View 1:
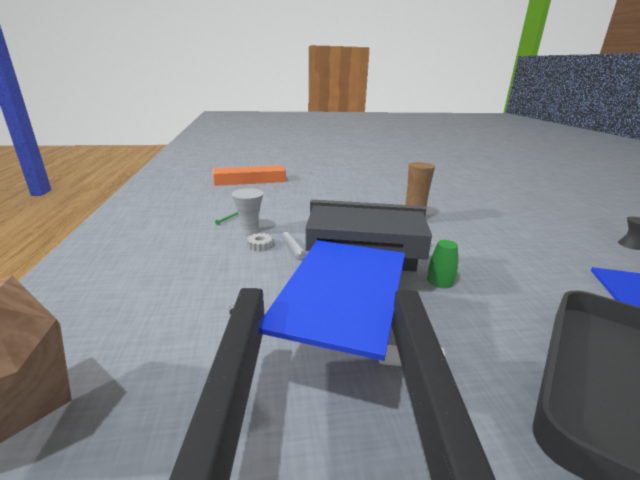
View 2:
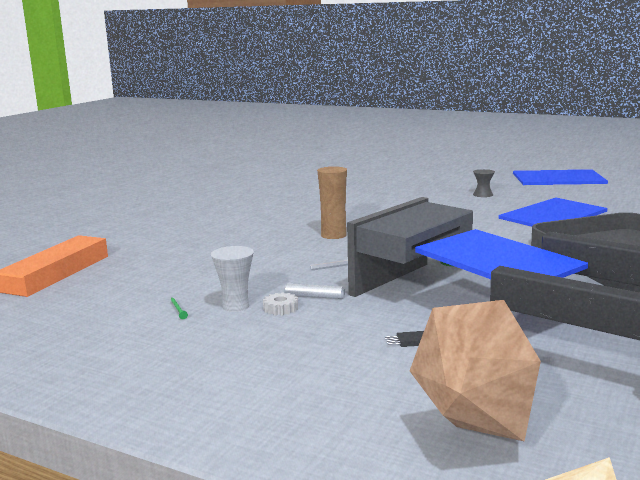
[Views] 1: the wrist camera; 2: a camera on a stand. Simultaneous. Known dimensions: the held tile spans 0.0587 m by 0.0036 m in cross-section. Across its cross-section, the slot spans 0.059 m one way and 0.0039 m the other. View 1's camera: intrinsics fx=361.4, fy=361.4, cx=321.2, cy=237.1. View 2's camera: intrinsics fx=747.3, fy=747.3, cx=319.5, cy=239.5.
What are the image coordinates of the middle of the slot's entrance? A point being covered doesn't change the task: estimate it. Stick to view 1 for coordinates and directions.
(359, 243)
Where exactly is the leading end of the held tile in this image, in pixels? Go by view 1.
(359, 248)
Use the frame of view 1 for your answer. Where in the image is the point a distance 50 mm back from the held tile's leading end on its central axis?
(341, 289)
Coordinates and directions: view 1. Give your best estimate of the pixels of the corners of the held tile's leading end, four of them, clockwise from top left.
(316, 240), (404, 252), (404, 257), (316, 245)
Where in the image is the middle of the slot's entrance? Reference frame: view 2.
(436, 238)
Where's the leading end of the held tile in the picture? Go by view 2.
(446, 240)
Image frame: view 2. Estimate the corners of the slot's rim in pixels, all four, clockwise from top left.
(411, 245), (460, 225), (459, 230), (411, 251)
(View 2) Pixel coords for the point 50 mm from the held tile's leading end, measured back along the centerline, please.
(501, 258)
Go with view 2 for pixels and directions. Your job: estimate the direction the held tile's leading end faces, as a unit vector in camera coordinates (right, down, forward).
[-0.59, -0.24, 0.77]
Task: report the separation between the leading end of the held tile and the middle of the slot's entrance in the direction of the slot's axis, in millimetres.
7.9 mm
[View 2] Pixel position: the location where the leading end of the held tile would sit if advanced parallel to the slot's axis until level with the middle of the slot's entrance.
(436, 238)
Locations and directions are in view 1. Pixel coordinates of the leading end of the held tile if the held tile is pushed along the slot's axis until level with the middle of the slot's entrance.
(359, 243)
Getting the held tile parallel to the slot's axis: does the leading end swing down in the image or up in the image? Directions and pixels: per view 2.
Down
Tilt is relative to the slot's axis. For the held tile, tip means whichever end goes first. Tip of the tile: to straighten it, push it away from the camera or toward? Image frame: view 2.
Toward
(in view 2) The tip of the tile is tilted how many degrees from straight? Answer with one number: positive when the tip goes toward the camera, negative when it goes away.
-10°
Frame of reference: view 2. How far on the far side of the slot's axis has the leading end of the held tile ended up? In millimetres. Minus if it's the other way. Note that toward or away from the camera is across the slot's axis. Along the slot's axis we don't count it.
0.0
